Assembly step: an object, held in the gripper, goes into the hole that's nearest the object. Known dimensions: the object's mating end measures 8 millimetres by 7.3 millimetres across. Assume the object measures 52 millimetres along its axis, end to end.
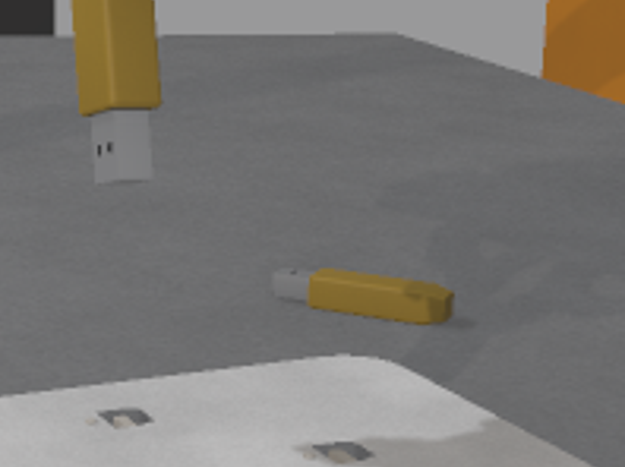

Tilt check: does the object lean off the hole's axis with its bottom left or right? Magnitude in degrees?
Right, 5 degrees
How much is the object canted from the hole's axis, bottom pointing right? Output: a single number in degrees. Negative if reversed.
+5
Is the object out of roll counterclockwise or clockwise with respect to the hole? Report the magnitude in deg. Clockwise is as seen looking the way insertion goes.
Hard to tell from this view: probably between 18 degrees clockwise and 14 degrees counterclockwise. A closer look or another angle would help.
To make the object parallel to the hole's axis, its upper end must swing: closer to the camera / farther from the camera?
Closer
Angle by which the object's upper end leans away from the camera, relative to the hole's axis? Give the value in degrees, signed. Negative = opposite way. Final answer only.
+16
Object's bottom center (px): [126, 182]
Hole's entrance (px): [126, 417]
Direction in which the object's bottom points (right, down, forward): [0.07, 0.99, -0.08]
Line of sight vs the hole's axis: 70 degrees
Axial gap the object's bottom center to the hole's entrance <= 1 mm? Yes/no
No
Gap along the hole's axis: 41.8 mm
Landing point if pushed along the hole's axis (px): [122, 418]
